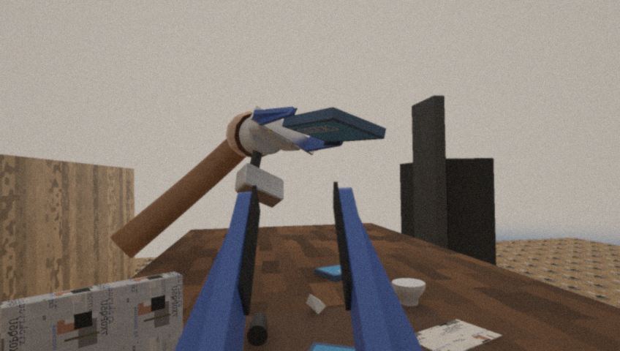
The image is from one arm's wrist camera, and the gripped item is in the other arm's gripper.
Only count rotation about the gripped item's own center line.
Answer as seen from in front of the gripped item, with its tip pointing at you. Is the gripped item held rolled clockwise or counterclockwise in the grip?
counterclockwise

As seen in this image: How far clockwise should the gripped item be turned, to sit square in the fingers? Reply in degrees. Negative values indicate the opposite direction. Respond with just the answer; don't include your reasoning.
12

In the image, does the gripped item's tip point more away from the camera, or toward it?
toward

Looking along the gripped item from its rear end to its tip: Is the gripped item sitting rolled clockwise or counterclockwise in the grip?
clockwise

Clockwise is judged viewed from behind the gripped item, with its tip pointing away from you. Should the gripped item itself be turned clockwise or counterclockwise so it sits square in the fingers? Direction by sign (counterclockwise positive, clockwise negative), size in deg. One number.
12
